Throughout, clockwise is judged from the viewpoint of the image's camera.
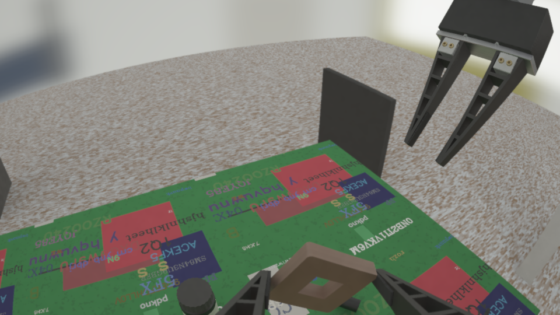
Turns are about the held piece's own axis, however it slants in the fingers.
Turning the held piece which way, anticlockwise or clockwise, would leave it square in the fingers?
Anticlockwise
